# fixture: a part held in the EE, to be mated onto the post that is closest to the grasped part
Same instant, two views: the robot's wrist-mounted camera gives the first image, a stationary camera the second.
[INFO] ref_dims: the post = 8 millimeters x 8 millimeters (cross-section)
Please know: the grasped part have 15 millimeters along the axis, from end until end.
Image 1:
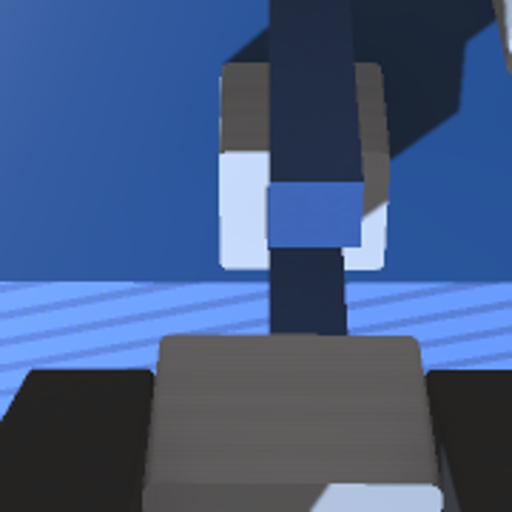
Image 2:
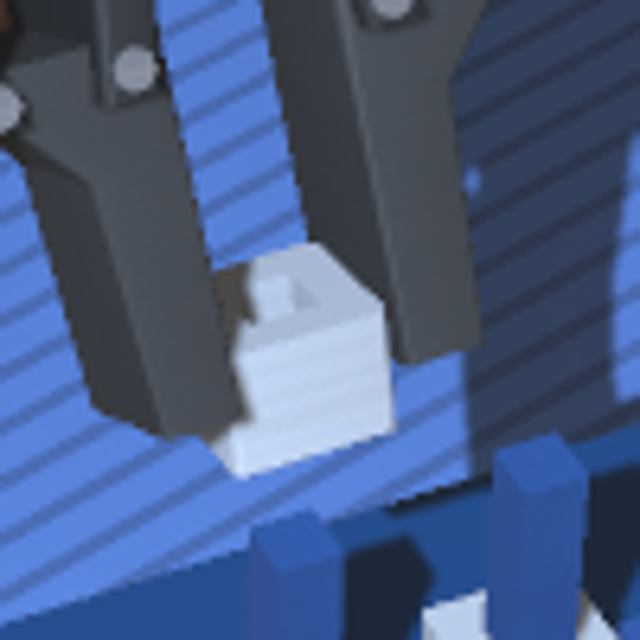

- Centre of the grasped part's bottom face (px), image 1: (288, 438)
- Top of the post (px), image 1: (315, 215)
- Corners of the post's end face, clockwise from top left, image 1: (269, 182), (363, 182), (360, 247), (269, 247)
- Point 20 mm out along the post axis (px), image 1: (323, 420)
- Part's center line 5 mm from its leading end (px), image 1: (289, 488)
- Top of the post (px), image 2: (295, 540)
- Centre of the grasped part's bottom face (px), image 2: (282, 419)
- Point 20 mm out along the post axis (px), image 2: (299, 408)
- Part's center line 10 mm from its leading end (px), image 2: (274, 338)
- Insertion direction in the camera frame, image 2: [0.02, 0.66, 0.75]
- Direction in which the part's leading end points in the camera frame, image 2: [0.12, 0.81, 0.57]
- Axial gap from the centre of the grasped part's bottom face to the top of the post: 20.6 mm
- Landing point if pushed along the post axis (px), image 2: (280, 555)
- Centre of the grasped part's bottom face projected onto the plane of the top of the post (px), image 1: (285, 227)
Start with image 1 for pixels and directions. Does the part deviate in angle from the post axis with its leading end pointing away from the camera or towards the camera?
Away
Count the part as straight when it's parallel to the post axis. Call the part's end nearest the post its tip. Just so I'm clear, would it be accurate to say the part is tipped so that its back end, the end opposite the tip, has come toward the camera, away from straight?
Yes
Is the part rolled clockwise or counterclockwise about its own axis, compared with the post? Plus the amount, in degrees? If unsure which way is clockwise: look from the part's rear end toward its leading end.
0°
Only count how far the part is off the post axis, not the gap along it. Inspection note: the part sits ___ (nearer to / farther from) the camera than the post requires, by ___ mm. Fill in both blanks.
Farther from, 1.4 mm
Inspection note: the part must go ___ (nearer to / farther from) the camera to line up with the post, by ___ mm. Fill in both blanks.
Nearer to, 1.4 mm
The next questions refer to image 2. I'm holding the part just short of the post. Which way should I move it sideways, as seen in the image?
Right.
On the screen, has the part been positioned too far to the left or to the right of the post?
It has been positioned too far to the left.
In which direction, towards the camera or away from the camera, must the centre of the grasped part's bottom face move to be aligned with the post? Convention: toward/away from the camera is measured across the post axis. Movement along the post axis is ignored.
Away
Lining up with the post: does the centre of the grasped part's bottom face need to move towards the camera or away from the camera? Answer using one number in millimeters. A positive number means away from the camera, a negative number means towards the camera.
2.5
